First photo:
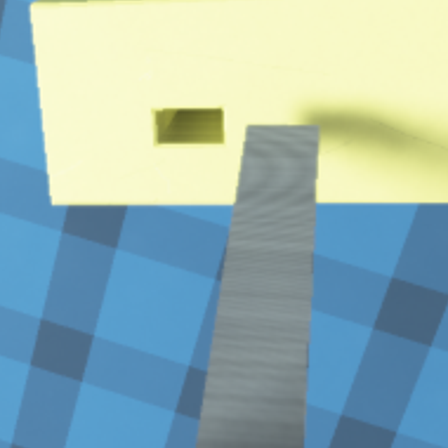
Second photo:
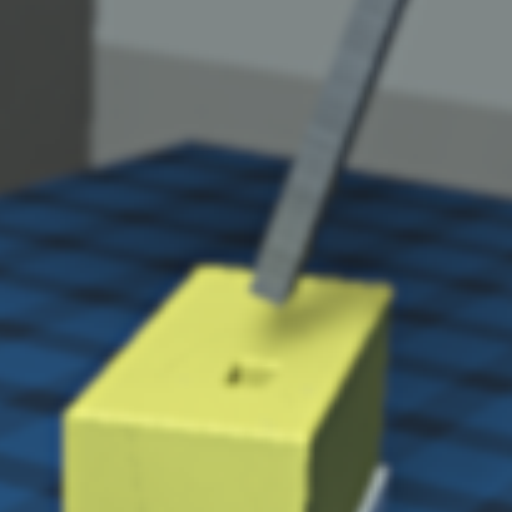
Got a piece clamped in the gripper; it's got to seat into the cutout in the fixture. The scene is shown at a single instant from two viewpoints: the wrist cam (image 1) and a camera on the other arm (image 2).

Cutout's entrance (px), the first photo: (189, 127)
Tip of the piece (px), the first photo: (282, 140)
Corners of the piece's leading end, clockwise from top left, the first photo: (246, 123), (319, 125), (318, 156), (247, 154)
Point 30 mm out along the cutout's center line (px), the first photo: (153, 197)
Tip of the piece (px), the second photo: (272, 291)
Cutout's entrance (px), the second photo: (250, 373)
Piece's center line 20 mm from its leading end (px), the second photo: (319, 166)
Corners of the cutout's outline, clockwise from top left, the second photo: (238, 360), (277, 364), (262, 387), (222, 382)
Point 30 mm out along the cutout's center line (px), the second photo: (261, 163)
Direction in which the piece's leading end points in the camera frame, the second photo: [-0.36, 0.88, 0.31]
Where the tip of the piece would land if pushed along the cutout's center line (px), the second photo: (269, 343)
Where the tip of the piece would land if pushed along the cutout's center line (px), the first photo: (286, 123)
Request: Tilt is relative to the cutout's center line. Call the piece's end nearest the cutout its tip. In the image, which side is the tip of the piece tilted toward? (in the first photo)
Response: Left
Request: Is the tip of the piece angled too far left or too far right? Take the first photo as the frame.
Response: Too far left
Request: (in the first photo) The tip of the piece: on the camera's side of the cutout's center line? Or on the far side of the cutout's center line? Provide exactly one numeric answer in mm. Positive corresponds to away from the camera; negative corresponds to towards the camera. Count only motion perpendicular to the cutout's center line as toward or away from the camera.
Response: -5.6
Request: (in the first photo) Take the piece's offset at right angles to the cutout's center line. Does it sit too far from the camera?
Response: No.
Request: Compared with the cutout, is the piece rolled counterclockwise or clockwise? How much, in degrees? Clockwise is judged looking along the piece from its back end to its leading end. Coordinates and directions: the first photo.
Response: 3° clockwise
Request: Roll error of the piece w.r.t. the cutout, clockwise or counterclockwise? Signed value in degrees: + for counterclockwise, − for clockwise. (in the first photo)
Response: -3
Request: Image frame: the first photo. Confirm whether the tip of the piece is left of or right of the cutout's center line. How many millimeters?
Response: 13.3 mm right
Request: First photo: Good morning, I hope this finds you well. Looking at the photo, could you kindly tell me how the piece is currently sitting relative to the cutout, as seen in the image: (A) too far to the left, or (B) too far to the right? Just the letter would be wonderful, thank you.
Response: B
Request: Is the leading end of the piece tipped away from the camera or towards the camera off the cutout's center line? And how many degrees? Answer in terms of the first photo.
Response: 16° towards
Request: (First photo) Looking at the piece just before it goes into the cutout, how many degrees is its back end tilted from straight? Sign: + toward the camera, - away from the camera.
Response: -16°
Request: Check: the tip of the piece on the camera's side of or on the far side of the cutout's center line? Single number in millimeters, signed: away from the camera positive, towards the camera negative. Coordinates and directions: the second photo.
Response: 14.2
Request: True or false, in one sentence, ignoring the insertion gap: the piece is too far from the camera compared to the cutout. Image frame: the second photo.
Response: True, it is too far from the camera.
